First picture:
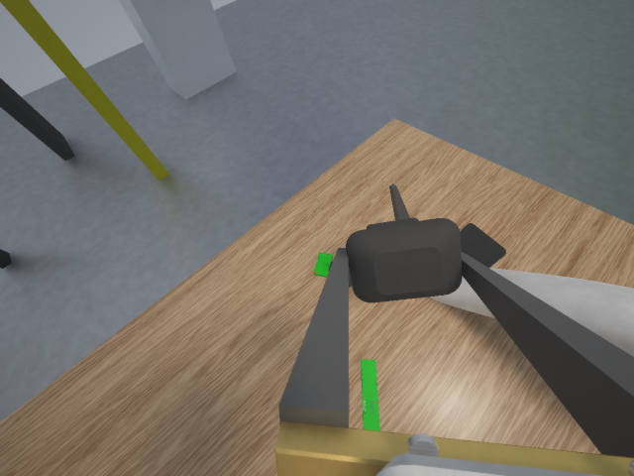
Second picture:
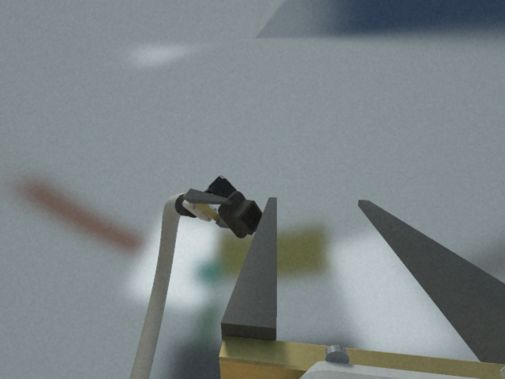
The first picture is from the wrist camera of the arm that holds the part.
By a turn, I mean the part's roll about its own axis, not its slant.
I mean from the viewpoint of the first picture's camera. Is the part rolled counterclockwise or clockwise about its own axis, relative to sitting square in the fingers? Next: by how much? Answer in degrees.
counterclockwise, 11 degrees
